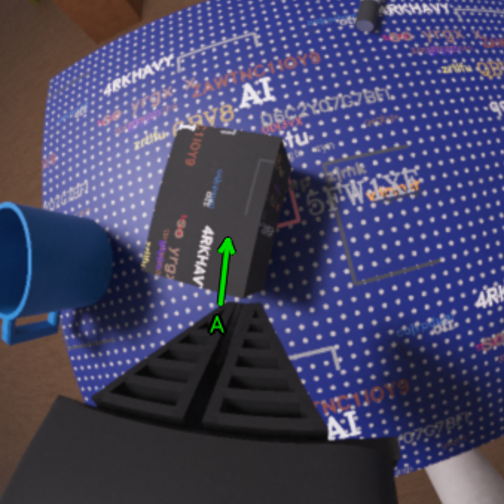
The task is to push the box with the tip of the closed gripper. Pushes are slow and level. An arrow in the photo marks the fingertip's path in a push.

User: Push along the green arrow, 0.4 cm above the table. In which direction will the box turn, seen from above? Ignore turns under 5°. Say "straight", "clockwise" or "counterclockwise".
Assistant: straight
